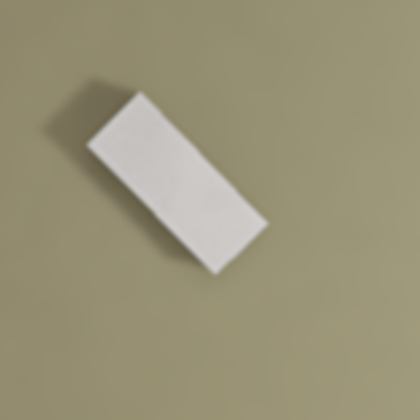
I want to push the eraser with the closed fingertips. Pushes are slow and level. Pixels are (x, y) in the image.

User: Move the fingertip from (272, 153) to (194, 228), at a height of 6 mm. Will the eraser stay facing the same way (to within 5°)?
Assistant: No
